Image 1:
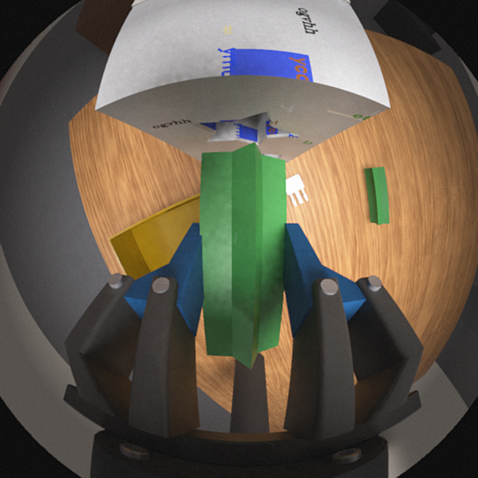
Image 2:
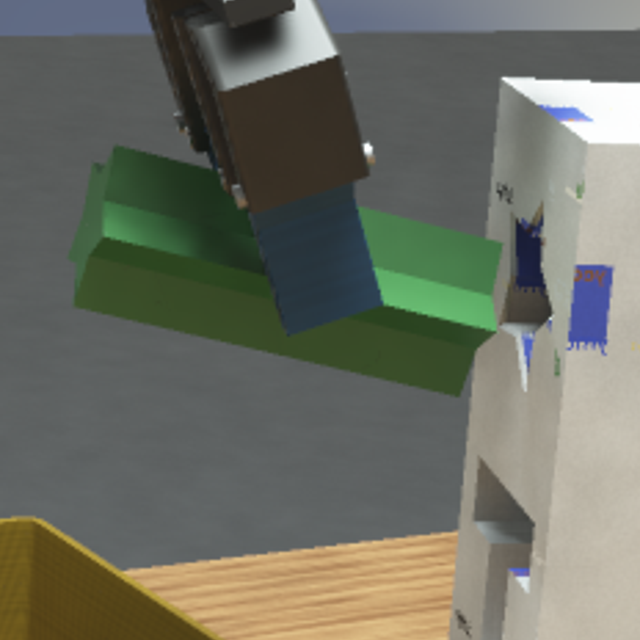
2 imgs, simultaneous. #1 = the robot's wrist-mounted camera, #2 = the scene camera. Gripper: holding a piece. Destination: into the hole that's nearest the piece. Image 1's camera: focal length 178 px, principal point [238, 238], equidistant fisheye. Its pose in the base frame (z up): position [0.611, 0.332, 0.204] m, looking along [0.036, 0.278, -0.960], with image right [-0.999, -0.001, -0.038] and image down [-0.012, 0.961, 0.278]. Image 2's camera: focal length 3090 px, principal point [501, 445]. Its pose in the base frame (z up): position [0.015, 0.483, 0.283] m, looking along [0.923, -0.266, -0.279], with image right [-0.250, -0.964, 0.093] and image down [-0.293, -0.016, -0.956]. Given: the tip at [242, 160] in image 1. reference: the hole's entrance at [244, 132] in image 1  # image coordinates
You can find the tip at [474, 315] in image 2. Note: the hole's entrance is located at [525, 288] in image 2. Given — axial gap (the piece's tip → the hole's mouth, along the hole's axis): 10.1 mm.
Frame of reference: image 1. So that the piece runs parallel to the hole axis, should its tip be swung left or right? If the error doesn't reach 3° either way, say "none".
none
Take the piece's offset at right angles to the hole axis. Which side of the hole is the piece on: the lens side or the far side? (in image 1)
the far side
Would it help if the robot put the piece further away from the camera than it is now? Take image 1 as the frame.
No
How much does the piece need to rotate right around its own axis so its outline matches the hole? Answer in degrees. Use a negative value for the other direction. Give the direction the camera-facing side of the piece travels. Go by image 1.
4
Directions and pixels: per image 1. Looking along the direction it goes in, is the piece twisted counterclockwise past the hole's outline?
Yes.
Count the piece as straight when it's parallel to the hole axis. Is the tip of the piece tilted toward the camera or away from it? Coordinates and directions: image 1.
away
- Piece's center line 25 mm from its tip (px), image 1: [242, 220]
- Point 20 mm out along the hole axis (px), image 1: [244, 183]
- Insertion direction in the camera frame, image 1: [0.00, -0.96, -0.28]
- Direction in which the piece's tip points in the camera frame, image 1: [0.00, -1.00, -0.07]
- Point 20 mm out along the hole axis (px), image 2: [431, 285]
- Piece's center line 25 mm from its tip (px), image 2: [360, 287]
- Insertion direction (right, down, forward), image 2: [0.96, 0.02, 0.27]
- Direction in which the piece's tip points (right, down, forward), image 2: [0.92, 0.21, 0.32]
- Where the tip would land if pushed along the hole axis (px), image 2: [521, 316]
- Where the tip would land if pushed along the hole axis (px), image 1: [242, 136]
